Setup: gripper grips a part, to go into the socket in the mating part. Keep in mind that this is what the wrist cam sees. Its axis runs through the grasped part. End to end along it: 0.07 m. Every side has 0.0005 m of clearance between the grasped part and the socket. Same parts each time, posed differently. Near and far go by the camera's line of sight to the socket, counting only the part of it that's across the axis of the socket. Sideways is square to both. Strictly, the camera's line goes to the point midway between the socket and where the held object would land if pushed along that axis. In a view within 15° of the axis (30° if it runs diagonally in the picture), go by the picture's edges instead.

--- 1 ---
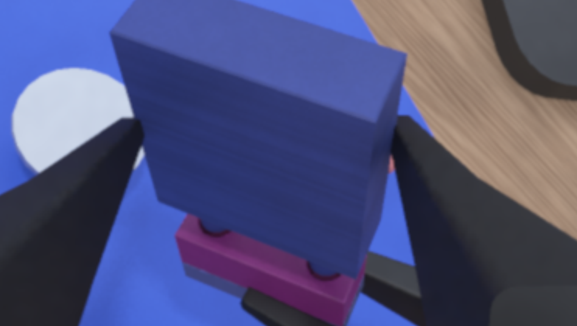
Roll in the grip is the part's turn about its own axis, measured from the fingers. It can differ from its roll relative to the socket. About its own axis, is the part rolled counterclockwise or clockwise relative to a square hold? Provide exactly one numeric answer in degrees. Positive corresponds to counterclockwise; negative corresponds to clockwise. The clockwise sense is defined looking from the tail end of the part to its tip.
-24
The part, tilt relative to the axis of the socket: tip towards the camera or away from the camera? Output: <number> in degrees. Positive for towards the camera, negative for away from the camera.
0
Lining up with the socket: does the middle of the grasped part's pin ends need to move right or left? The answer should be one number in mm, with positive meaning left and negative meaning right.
0.0
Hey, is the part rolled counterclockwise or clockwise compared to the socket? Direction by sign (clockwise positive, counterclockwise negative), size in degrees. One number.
0
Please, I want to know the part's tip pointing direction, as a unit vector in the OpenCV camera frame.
[0.00, 0.62, 0.79]

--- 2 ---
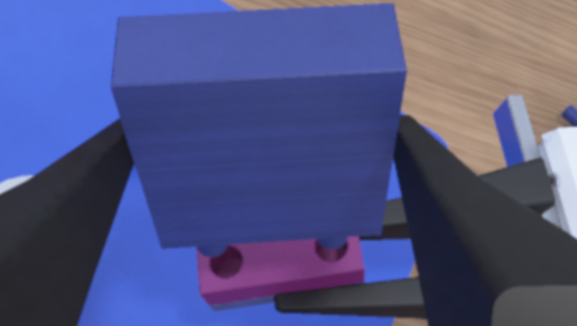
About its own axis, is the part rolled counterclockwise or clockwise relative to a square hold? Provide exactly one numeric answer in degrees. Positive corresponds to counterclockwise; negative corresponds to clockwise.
3
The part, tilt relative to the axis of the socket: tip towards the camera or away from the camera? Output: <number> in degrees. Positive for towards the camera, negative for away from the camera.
9
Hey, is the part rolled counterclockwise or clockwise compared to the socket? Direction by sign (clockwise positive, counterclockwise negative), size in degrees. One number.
3
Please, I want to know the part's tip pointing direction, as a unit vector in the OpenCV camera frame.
[0.00, 0.62, 0.79]

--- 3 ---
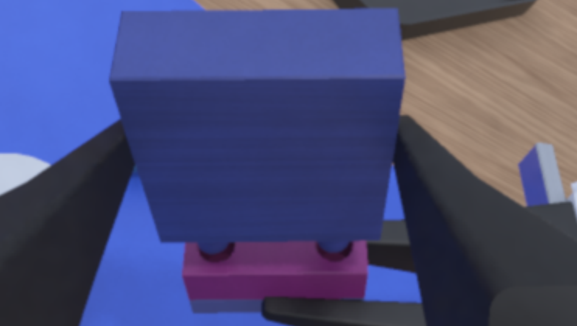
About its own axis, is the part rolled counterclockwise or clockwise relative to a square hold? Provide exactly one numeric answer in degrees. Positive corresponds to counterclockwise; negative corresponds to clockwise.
0
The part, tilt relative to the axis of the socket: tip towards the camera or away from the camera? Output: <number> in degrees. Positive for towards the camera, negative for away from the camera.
0
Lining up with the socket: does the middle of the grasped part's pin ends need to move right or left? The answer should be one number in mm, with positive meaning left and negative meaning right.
-0.5
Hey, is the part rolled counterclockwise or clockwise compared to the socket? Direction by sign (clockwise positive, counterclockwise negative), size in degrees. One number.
0
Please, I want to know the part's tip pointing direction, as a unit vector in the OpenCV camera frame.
[0.00, 0.61, 0.79]

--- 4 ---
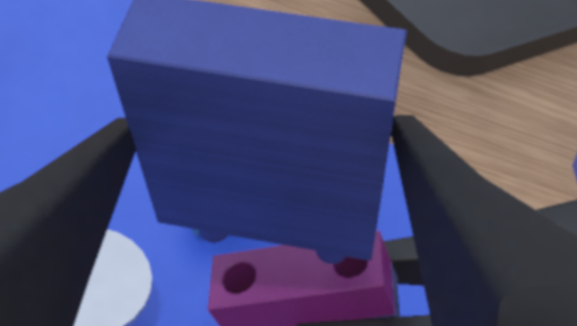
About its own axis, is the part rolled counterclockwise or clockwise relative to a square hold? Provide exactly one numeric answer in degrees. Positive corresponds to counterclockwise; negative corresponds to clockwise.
-12
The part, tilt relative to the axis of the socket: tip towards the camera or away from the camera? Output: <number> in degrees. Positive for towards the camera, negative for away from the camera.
-12
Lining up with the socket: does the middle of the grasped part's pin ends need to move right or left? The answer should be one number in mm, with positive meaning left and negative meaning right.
-1.0
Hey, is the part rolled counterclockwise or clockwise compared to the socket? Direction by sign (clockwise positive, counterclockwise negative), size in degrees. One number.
12
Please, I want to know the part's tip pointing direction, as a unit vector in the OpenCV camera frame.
[0.00, 0.62, 0.79]

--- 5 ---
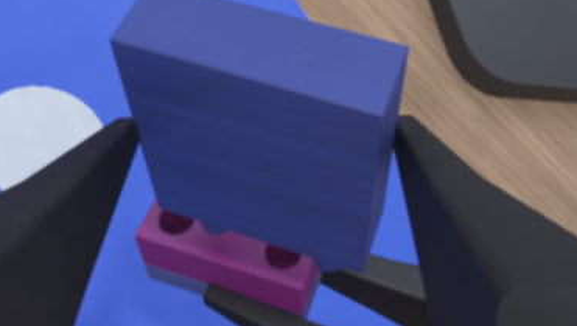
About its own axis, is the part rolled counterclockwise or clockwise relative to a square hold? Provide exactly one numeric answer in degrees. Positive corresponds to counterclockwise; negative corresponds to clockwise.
-20
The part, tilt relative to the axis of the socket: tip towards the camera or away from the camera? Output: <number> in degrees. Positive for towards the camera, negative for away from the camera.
-2
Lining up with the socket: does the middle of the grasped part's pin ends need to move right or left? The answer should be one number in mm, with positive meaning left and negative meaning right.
10.4
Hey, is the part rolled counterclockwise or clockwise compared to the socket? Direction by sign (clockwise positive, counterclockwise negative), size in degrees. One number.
0
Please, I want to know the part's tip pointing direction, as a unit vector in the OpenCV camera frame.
[0.00, 0.62, 0.79]

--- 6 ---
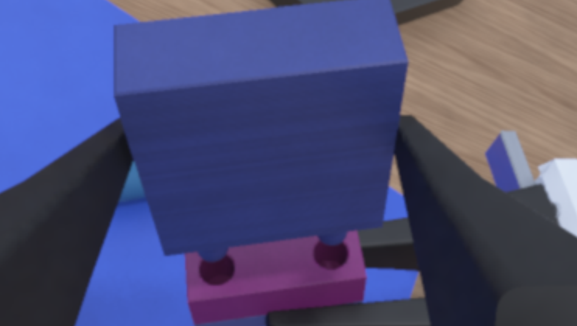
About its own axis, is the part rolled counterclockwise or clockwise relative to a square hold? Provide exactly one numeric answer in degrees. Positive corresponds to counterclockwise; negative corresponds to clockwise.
8
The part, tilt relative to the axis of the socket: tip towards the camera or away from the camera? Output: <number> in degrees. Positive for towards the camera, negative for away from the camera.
0
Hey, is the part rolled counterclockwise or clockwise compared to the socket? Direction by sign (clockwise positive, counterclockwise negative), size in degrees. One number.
0
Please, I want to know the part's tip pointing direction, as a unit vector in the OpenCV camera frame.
[0.00, 0.62, 0.79]

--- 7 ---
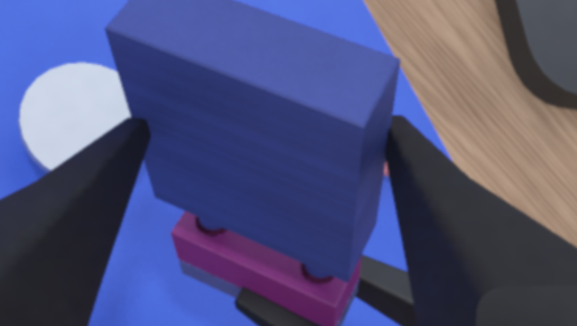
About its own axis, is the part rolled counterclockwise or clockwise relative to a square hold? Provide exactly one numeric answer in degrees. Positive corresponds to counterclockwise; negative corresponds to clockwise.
-26
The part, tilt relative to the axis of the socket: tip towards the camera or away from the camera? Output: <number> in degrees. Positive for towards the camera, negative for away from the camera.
0
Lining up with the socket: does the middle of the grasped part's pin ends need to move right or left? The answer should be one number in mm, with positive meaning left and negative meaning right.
0.3
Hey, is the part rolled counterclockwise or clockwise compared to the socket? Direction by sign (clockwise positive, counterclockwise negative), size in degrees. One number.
0
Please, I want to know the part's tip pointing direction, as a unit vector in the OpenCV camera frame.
[0.00, 0.61, 0.79]

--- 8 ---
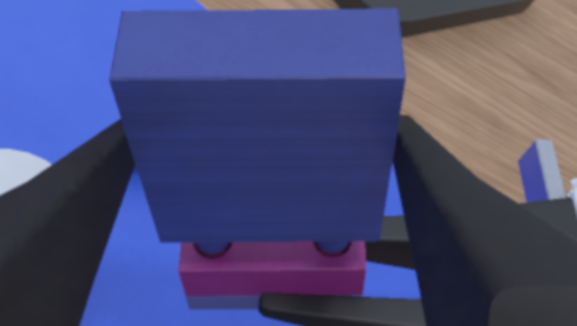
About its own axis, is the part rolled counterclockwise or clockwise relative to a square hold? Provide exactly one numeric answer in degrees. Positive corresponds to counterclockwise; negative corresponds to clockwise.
0
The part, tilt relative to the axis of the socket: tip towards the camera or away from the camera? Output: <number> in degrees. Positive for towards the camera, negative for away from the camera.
0
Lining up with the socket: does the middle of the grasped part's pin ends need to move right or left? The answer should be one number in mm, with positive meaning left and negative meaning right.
0.0
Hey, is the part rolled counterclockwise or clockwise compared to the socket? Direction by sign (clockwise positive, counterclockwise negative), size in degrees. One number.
0
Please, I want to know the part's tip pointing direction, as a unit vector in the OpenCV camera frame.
[0.00, 0.62, 0.79]
